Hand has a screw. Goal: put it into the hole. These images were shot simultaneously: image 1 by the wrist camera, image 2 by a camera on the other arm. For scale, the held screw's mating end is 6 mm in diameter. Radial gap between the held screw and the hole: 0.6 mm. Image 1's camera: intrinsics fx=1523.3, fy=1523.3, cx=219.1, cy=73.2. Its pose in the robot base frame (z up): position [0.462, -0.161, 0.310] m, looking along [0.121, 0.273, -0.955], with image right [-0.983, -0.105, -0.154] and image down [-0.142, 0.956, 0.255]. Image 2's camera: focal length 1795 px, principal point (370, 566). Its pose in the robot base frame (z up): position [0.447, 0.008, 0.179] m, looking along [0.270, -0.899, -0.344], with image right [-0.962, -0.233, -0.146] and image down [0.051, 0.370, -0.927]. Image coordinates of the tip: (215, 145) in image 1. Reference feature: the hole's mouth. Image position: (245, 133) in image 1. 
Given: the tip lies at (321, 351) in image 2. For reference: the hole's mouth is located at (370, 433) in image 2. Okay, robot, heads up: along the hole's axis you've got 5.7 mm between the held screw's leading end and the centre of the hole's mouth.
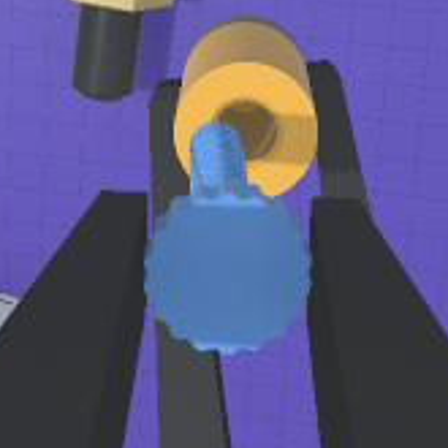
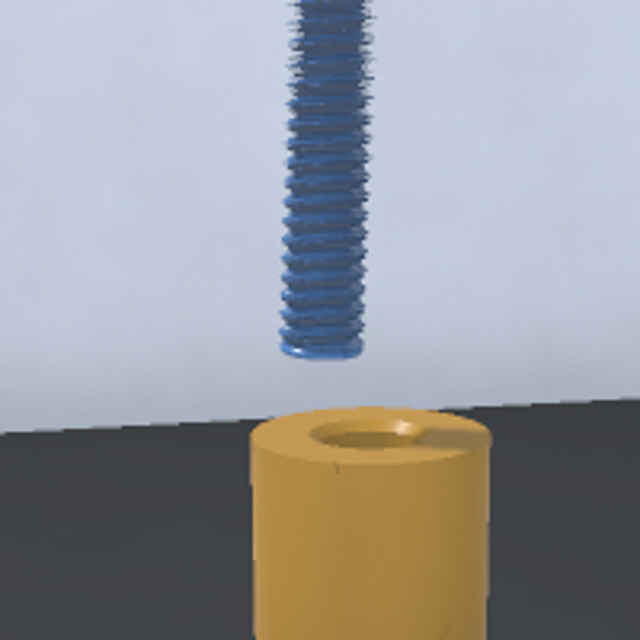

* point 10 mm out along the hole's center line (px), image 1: (246, 154)
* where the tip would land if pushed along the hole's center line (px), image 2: (321, 432)
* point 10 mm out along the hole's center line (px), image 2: (370, 289)
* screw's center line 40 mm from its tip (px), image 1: (227, 268)
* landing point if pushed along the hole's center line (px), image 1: (216, 133)
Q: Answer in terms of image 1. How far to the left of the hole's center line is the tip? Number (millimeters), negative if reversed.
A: +3.4
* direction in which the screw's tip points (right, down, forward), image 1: [-0.03, -0.22, 0.98]
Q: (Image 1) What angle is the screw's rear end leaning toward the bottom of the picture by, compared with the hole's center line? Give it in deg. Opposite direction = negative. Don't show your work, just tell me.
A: +1
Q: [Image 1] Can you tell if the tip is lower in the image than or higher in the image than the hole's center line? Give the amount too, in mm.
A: lower, 0.1 mm
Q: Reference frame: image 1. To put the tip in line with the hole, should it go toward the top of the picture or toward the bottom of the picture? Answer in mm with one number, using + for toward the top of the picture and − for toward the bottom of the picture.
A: +0.1
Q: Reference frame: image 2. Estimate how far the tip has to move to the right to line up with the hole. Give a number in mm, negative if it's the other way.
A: +3.4
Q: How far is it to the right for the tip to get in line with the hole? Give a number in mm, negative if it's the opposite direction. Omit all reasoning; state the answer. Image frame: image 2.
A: +3.4
